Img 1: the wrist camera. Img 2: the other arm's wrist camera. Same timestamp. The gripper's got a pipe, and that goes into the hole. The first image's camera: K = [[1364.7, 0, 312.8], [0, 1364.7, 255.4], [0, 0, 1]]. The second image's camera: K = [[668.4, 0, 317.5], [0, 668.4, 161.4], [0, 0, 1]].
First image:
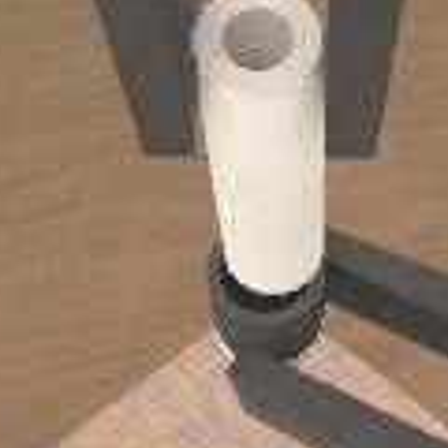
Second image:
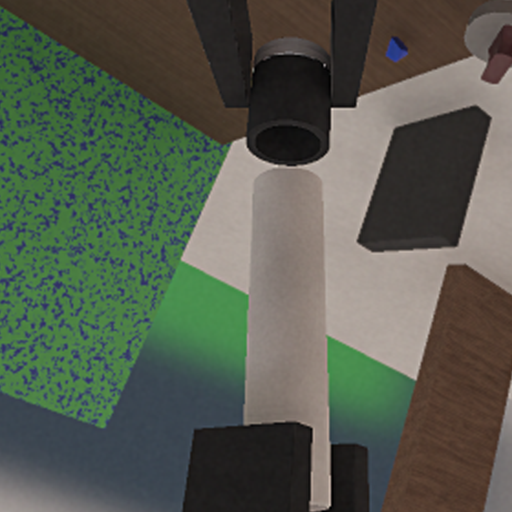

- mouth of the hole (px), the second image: x=287, y=144
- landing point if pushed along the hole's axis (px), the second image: x=290, y=138
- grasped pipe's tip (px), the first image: x=273, y=247
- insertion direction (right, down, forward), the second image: [0.03, -0.85, 0.52]
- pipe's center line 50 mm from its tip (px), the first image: x=261, y=90
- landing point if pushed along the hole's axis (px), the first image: x=275, y=279
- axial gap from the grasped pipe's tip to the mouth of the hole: 12.1 mm
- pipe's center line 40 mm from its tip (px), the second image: x=286, y=373
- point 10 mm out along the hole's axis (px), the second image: x=285, y=182
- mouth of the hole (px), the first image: x=265, y=269
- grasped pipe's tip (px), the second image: x=288, y=185
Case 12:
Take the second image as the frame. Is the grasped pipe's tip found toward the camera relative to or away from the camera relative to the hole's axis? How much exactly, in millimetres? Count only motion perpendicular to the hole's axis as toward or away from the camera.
toward, 2.3 mm
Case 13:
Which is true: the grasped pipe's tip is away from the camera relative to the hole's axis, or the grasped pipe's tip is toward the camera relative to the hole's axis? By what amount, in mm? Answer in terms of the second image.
toward, 2.3 mm
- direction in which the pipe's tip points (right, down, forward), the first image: [0.00, 0.37, 0.93]
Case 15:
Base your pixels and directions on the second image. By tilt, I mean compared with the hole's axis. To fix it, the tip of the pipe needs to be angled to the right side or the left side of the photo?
It needs to be angled to the right side.
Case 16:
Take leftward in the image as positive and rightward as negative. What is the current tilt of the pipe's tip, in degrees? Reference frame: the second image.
3°
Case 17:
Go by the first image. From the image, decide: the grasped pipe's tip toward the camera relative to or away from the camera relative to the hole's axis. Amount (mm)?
toward, 1.8 mm
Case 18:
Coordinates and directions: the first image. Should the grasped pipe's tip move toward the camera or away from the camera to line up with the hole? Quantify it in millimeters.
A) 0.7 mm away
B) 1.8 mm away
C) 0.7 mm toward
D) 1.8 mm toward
B
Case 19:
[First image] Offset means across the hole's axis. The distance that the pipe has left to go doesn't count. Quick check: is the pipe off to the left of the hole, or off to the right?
It's off to the right.
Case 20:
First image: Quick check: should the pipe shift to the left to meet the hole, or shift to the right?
It should shift to the left.
